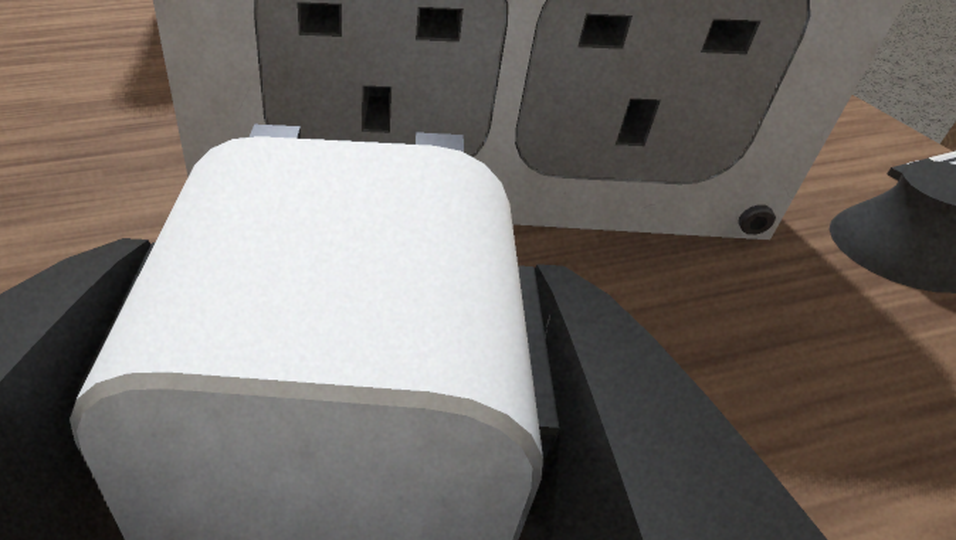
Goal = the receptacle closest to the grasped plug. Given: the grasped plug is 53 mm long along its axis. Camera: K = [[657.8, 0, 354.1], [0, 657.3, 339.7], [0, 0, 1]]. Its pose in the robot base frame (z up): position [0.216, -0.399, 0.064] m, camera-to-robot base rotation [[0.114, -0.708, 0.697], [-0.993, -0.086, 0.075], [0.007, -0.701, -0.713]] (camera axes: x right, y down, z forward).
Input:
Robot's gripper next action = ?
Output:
It's lined up and straight, so push it straight in.
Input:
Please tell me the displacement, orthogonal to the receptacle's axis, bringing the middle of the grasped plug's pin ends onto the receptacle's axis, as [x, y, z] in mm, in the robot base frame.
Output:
[0.0, 0.0, 0.1]
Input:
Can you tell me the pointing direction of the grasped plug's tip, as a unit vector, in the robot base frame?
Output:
[1.00, 0.02, 0.00]
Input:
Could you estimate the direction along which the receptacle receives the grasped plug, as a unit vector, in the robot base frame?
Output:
[1.00, 0.02, 0.00]
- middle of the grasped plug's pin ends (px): (357, 200)
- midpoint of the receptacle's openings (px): (377, 73)
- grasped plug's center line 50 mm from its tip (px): (310, 494)
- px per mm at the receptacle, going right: 5.1
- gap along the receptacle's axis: 43.9 mm
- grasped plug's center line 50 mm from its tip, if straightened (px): (309, 495)
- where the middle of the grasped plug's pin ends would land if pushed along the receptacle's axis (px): (377, 73)
